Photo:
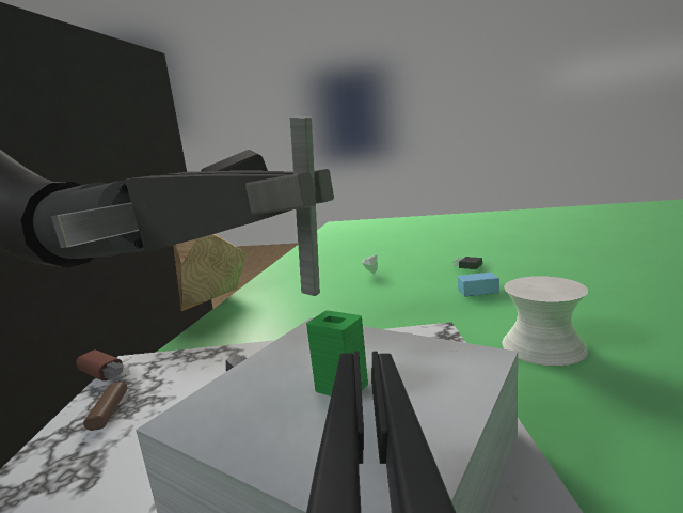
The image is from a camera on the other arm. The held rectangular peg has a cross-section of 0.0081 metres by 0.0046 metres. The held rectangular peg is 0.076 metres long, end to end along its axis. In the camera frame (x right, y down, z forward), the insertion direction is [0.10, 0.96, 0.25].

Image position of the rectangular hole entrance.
[334, 319]

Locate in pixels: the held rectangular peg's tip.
[310, 292]

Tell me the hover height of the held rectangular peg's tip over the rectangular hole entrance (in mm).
7.1 mm

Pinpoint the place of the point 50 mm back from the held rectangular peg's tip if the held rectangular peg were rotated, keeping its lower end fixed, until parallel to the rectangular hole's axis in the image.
[296, 182]

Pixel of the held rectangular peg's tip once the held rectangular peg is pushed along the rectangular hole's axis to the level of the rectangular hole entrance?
[312, 307]

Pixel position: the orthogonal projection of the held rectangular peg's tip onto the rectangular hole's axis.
[332, 303]

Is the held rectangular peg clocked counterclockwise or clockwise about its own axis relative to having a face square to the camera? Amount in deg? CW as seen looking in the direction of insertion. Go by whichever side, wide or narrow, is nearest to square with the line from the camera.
Hard to tell from this view: probably between 53° clockwise and 24° clockwise. A closer look or another angle would help.

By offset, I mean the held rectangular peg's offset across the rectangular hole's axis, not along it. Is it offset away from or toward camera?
Away

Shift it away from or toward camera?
Toward

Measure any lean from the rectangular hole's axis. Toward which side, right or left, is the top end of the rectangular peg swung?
right

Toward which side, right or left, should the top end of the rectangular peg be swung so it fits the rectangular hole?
left

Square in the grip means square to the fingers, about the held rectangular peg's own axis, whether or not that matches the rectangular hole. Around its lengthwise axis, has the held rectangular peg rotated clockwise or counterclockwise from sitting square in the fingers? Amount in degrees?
Can't tell exactly from this view: somewhere between 11° clockwise and 17° counterclockwise. A closer look or another angle would help.

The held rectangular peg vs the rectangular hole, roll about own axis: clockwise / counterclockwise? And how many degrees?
Unclear from this view: probably between 19° clockwise and 10° counterclockwise. A closer look or another angle would help.

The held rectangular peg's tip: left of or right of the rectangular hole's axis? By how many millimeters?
Left, 8.8 mm

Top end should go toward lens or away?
away

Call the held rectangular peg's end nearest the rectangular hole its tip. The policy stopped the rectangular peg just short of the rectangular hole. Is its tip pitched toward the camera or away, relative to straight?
Its tip is pitched away from the camera.
